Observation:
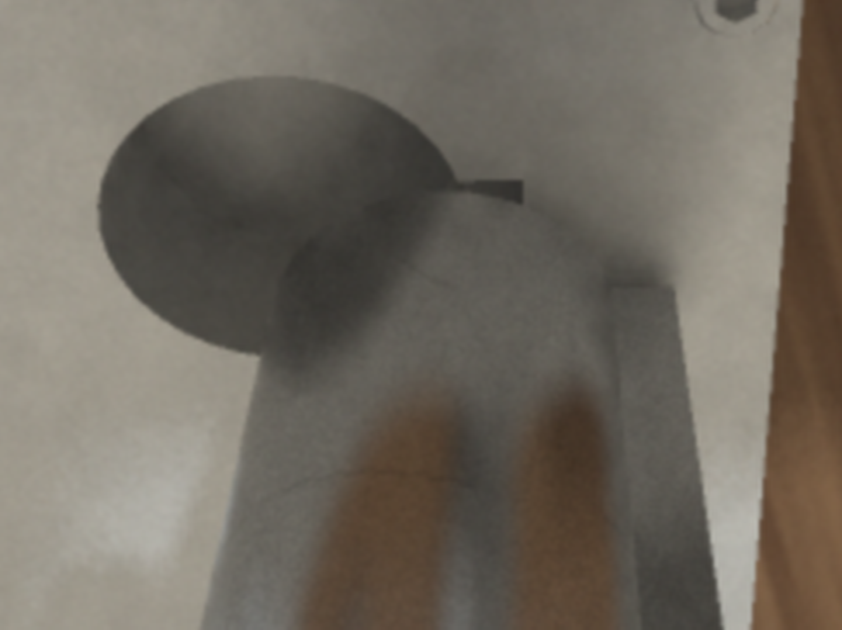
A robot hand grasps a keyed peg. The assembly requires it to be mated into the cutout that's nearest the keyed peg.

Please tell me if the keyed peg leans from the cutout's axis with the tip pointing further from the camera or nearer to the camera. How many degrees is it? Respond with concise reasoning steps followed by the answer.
If it were straight, the keyed peg would be seen about 46° from end-on
It's seen about 46° from end-on
Its tail end leans 46 - 46 = 0°
Answer: 0°
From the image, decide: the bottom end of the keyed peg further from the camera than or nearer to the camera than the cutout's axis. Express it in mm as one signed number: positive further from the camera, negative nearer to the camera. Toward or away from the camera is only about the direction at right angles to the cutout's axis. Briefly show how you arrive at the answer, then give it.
Tip at (445, 320), cutout at (284, 225)
Gap along the axis ≈ 0.2 mm
Pushed straight in, it lands at (445, 318)
Its miss has a component of 77.8 px further from the camera
Scale that way ≈ 8.97 px/mm
Offset = 77.8 / 8.97 = 8.7 mm
Answer: 8.7
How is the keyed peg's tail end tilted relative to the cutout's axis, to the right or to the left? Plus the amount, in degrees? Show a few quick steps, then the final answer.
Tip at (445, 320)
20 mm back along its center line: (432, 531)
If it were straight, that would be at (432, 531)
The difference has a component of 0.0 px to the right
At about 13.69 px/mm, that's 0.0 / 13.69 = 0.0 mm
Its tail end leans asin(0.0 / 20) = 0° that way
Answer: 0°
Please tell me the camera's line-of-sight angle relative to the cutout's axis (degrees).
43°
